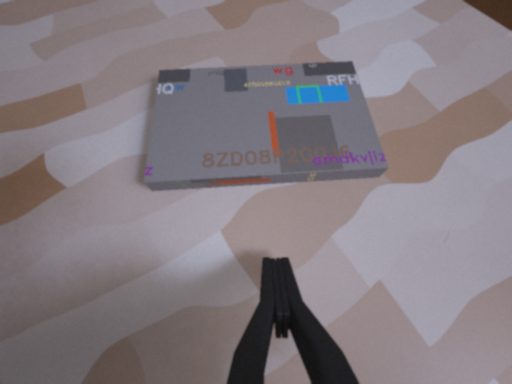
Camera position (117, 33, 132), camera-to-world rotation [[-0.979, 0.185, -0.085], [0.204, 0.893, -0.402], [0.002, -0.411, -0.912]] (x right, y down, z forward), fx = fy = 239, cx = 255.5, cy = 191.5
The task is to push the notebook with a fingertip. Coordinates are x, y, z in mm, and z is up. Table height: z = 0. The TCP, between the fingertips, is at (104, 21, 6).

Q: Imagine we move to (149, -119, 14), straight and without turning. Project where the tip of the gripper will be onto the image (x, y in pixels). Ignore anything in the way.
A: (164, 73)

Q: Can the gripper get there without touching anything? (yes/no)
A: no
